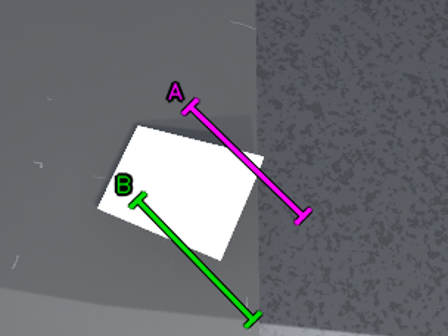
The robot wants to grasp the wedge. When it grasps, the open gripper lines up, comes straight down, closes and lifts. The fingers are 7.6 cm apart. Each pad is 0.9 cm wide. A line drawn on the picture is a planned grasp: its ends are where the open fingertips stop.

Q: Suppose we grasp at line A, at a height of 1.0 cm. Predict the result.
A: It slips out as the fingers close.
